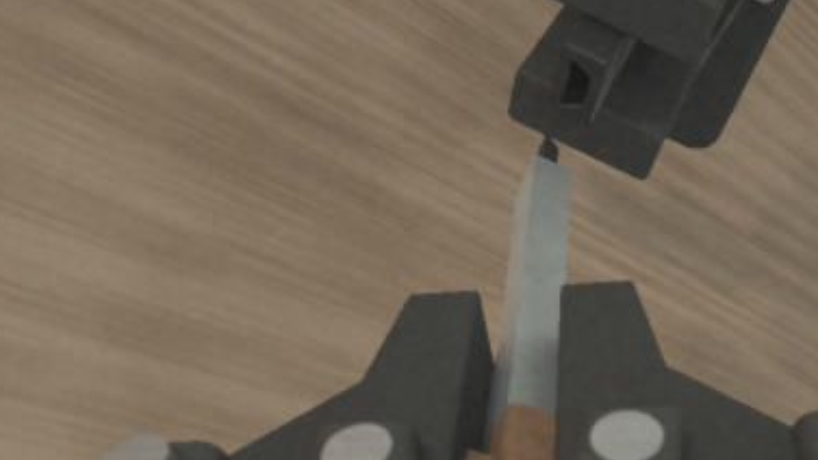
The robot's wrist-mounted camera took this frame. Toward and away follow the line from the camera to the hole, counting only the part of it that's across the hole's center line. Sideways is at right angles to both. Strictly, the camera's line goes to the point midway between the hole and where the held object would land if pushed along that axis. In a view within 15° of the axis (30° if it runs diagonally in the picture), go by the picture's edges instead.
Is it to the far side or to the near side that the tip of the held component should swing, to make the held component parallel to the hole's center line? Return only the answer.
Near side
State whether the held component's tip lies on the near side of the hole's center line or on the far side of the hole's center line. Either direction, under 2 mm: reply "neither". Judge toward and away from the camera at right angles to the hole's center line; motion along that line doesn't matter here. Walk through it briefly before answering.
Tip at (545,156), hole at (575,88)
Gap along the axis ≈ 8.8 mm
Pushed straight in, it lands at (567,117)
Its miss has a component of 28.7 px to the far side
Scale that way ≈ 6.34 px/mm
Offset = 28.7 / 6.34 = 4.5 mm
So: Far side
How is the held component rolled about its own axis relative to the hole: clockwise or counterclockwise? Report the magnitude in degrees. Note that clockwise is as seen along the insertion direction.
Clockwise, 8°
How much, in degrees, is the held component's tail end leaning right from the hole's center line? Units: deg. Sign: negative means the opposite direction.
11
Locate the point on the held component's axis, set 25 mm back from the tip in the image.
(536,258)
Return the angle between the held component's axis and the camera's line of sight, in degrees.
24°
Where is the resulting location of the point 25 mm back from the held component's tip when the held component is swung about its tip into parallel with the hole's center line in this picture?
(468,286)
